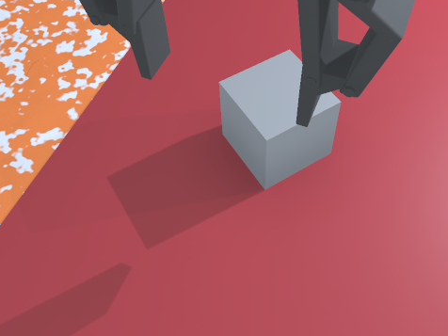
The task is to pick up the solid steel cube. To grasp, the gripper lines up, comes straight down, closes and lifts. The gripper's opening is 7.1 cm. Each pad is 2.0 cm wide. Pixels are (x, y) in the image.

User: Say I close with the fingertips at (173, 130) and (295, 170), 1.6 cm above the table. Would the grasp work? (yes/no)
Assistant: no
